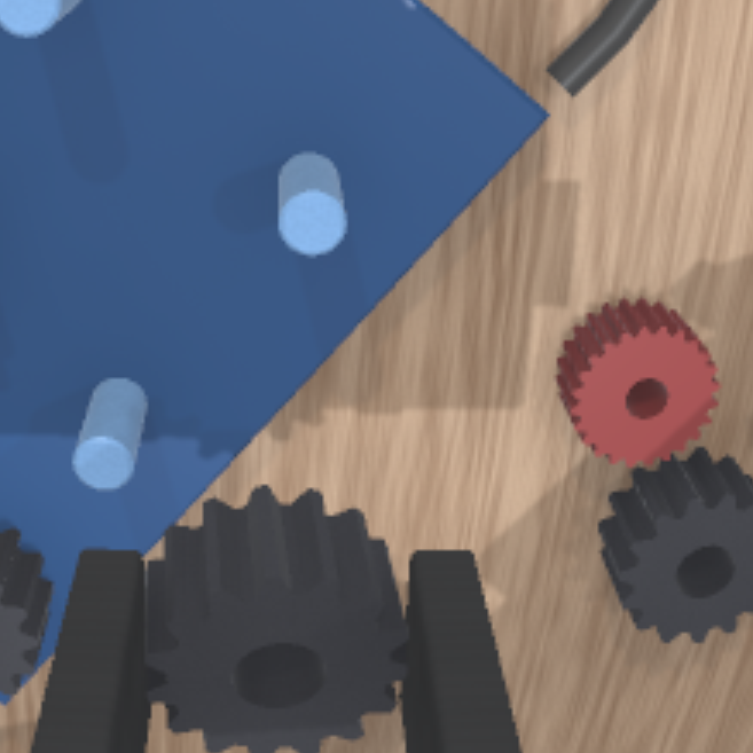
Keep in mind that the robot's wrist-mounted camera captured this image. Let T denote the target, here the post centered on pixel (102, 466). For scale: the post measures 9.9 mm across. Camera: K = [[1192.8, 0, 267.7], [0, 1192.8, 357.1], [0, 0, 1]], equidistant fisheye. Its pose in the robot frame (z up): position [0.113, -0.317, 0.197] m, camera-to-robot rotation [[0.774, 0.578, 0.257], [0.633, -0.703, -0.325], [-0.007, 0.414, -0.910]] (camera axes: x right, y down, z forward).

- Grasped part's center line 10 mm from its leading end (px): (274, 633)
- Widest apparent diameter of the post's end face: 53 px
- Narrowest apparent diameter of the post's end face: 46 px
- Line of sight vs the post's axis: 31°
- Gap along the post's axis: 28.0 mm
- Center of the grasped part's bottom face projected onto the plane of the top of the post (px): (269, 482)
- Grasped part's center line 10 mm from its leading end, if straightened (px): (267, 626)
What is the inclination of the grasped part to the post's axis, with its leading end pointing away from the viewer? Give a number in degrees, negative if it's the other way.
-6
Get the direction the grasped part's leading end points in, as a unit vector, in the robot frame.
[-0.14, 0.03, -0.99]
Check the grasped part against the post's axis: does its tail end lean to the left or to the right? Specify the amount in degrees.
6° right
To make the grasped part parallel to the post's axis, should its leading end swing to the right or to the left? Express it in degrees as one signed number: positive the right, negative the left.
6
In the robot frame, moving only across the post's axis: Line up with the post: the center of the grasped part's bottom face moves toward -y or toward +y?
-y
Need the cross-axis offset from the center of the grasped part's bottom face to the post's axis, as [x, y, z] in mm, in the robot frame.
[-22.5, -14.7, 0.0]
